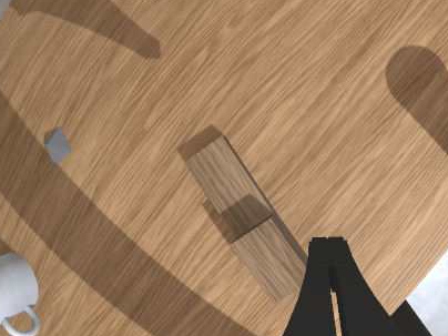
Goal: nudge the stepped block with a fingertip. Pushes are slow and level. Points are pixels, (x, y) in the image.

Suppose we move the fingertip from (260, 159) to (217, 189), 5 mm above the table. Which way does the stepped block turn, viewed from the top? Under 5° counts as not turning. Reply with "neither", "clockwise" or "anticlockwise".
anticlockwise
